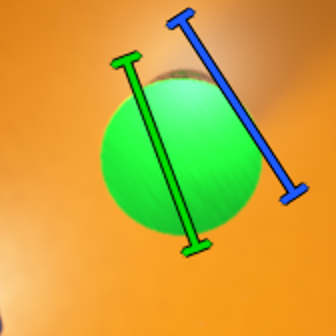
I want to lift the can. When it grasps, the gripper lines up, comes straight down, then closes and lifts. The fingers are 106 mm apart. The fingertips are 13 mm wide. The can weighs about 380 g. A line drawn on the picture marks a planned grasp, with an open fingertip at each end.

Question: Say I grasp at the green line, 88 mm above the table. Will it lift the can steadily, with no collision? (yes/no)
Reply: yes
